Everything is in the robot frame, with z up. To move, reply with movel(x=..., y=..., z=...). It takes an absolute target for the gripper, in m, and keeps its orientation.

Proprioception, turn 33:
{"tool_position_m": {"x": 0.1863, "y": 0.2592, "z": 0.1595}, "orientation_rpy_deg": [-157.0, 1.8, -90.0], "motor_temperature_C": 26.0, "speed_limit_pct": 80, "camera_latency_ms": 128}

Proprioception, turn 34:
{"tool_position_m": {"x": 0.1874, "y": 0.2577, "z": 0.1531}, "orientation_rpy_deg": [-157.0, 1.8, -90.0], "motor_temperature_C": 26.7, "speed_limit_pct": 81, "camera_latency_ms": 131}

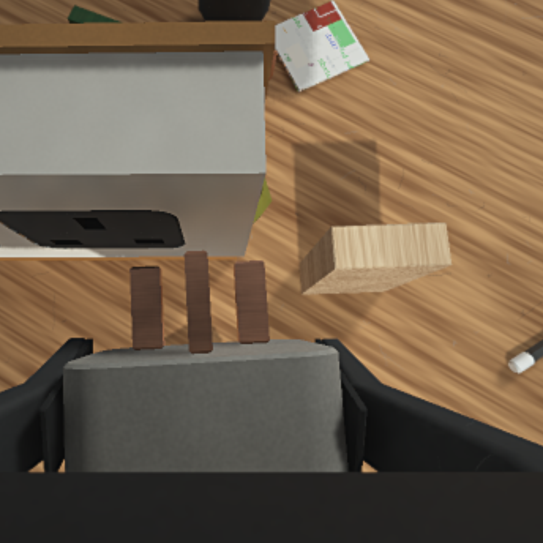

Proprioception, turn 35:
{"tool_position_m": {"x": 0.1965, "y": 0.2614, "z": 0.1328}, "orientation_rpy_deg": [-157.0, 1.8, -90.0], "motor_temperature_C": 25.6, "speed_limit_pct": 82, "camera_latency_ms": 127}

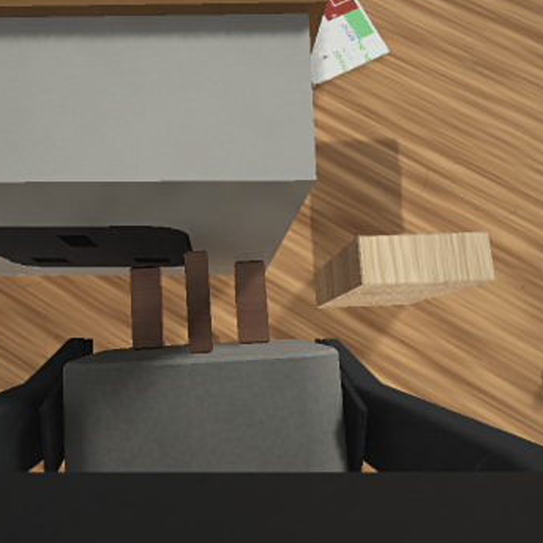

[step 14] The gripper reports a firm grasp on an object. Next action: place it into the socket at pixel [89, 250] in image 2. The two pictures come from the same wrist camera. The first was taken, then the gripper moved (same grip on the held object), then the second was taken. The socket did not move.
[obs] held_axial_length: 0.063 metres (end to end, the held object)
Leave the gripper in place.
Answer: movel(x=0.1965, y=0.2614, z=0.1328)
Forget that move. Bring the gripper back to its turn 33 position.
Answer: movel(x=0.1863, y=0.2592, z=0.1595)
